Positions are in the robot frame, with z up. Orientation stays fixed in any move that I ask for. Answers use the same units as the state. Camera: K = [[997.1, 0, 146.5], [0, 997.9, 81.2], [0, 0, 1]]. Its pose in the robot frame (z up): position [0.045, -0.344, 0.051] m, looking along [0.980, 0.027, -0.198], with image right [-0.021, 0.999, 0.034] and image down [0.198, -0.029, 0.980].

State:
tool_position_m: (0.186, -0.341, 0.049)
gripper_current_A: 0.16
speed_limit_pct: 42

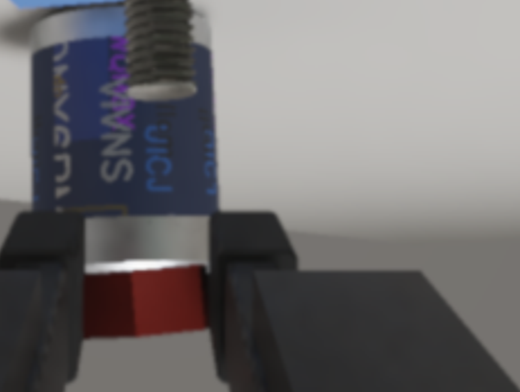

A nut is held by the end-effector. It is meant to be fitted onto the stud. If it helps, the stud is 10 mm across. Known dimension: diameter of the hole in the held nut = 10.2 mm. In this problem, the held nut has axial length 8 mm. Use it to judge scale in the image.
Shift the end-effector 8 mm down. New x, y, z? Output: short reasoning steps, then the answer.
Now at (0.186, -0.341, 0.049)
Move by (0.000, 0.000, -0.008)
x: 0.186 + 0.000 = 0.186
y: -0.341 + 0.000 = -0.341
z: 0.049 - 0.008 = 0.041
Final answer: (0.186, -0.341, 0.041)
